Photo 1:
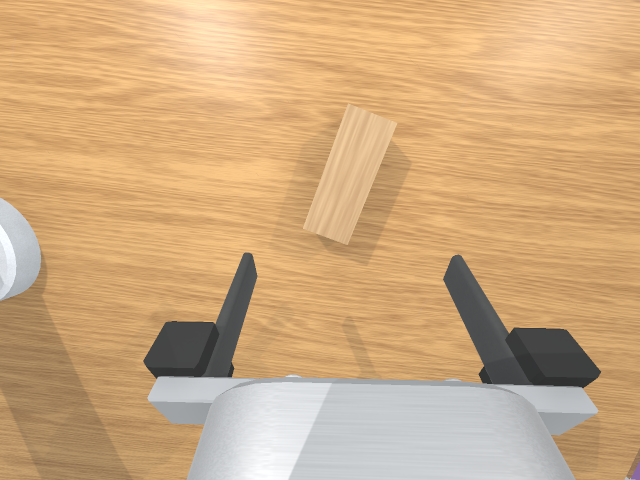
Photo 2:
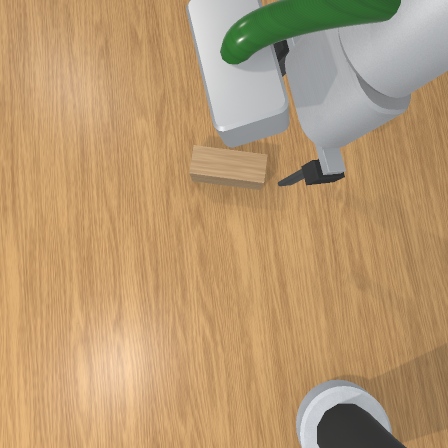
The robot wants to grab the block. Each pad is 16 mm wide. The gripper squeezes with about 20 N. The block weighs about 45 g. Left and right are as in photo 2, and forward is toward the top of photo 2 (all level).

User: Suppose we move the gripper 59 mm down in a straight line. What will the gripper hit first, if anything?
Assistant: Nothing
